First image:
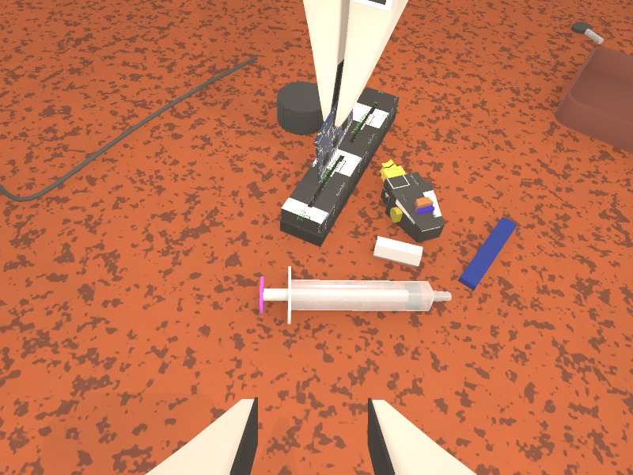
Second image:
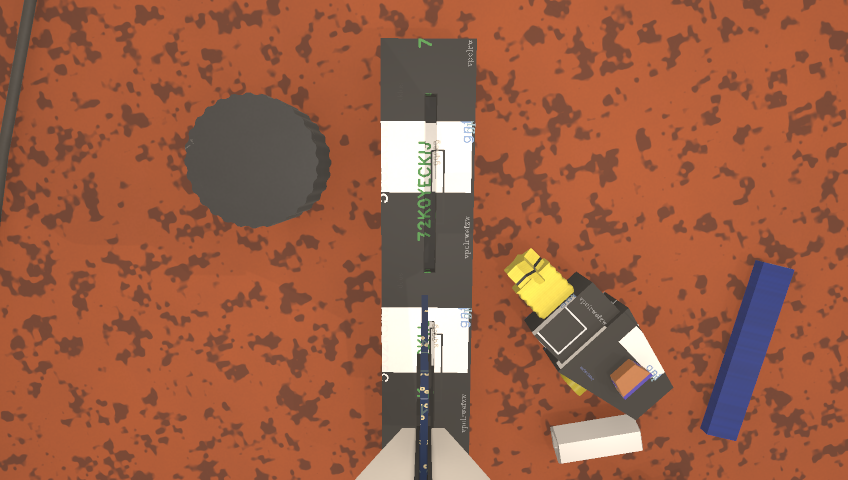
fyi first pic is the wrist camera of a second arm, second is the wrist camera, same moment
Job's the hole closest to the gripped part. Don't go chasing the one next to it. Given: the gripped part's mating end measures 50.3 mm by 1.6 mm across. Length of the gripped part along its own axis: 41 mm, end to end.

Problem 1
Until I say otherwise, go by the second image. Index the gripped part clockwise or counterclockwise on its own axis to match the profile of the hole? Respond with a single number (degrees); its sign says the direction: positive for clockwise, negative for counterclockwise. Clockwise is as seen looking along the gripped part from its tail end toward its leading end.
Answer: 0

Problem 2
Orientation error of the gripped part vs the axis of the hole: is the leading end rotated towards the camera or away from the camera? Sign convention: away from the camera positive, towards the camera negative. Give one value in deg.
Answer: -14

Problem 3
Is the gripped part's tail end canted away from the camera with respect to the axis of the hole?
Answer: Yes

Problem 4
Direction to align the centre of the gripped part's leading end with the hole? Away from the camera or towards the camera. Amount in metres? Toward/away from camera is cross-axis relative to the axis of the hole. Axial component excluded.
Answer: Away, 0.015 m

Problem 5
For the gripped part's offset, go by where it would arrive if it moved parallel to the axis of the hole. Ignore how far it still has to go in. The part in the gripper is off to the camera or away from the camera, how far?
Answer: To the camera, 15 mm.

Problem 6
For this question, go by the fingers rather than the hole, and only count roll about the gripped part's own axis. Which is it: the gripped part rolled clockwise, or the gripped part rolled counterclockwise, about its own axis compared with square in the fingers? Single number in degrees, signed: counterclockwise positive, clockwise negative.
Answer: 0
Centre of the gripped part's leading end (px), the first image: [335, 149]
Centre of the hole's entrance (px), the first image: [326, 179]
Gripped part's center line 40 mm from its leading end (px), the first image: [335, 106]
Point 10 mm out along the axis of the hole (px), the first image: [328, 168]
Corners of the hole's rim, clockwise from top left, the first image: [340, 154], [344, 156], [311, 207], [307, 205]
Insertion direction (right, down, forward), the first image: [-0.06, 0.62, 0.78]
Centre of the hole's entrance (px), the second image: [428, 402]
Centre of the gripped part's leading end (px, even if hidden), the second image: [423, 374]
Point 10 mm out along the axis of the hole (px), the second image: [428, 418]
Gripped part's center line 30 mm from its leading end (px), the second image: [423, 455]
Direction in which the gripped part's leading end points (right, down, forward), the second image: [0.00, -0.37, 0.93]
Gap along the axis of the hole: 0.013 m
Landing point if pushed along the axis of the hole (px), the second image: [424, 357]
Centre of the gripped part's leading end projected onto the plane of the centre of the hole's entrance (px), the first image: [333, 165]

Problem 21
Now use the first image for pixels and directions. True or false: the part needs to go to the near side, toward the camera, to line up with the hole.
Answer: True

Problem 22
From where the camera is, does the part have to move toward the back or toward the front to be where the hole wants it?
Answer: front
